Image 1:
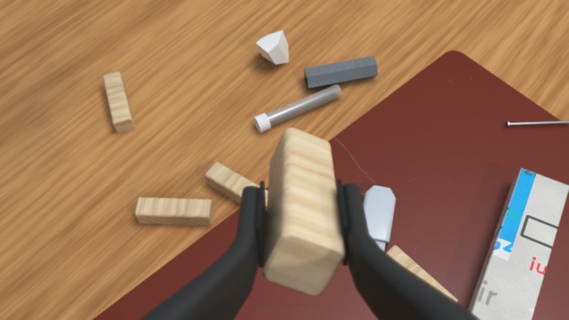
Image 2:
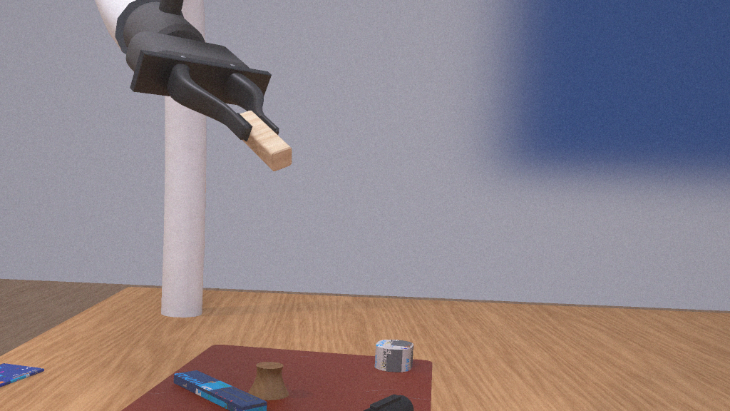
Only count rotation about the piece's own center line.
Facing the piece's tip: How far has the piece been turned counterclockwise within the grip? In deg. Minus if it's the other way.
25
